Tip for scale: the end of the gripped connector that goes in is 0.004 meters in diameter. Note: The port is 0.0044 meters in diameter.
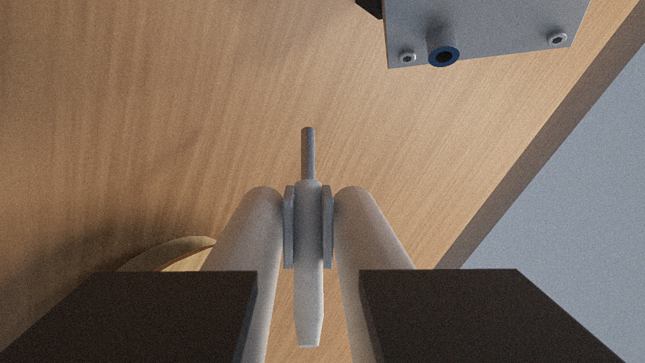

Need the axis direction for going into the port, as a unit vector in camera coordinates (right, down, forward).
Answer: [-0.02, -0.90, 0.44]

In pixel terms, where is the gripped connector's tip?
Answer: (307,129)

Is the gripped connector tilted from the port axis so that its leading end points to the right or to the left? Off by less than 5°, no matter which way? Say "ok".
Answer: ok

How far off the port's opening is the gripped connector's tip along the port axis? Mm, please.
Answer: 8 mm

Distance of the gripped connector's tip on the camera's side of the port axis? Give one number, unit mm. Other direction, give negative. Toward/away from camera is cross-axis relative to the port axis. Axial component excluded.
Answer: -16

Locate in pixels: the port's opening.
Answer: (443,56)

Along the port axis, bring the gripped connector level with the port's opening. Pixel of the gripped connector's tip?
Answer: (307,106)

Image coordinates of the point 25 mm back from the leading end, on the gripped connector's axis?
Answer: (308,208)

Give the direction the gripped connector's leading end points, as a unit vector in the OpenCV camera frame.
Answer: [-0.02, -0.90, 0.44]
